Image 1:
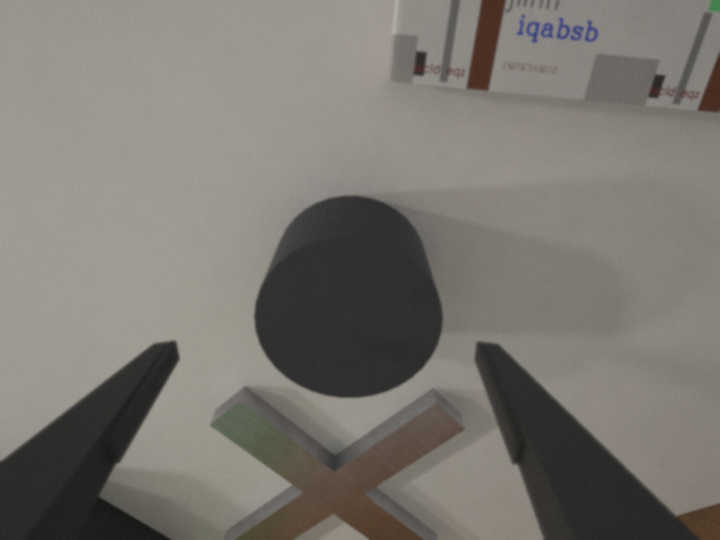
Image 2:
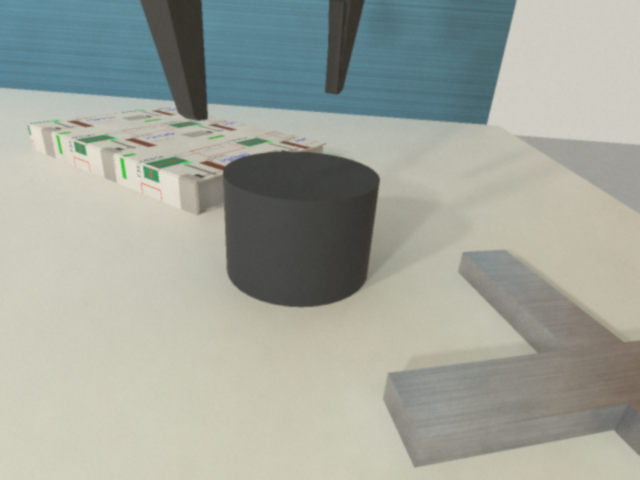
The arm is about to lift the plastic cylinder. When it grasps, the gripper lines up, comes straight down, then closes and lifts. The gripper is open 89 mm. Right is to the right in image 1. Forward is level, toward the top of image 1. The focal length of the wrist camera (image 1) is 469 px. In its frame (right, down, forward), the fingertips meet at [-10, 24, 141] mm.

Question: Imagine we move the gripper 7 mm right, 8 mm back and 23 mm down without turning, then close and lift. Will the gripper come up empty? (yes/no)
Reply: yes
